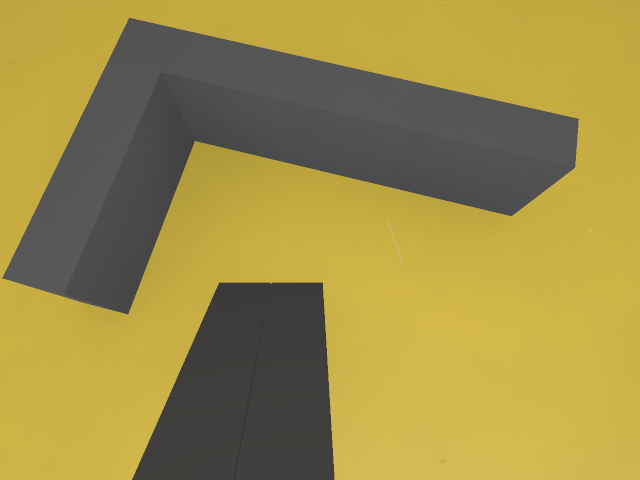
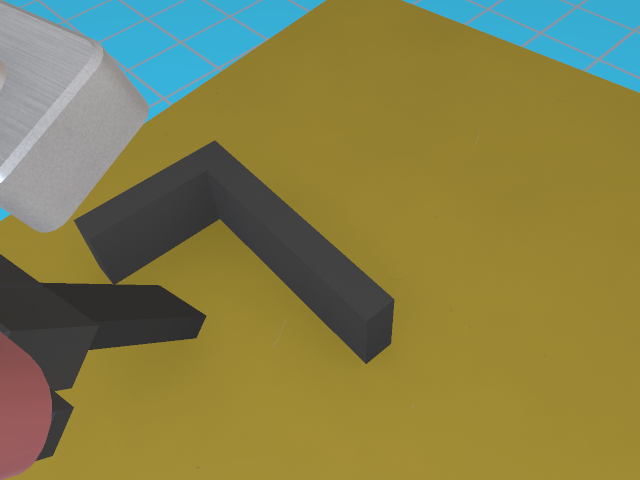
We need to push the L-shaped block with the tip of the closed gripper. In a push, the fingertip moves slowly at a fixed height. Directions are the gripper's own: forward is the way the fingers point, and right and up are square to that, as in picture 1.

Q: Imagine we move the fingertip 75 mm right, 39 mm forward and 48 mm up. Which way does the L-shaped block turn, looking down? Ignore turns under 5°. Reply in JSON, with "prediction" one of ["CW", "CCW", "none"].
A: {"prediction": "CCW"}
